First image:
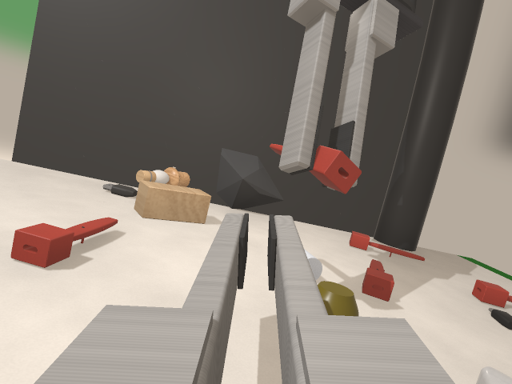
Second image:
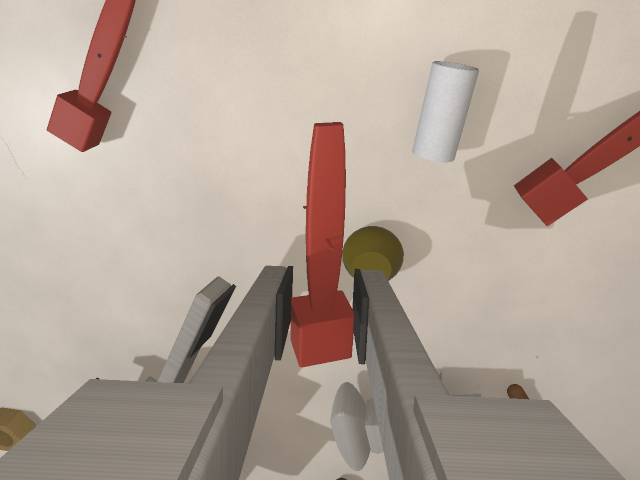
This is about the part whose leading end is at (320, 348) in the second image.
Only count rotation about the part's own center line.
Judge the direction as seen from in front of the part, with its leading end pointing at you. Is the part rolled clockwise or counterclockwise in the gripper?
Clockwise

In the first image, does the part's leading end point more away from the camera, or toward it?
Toward
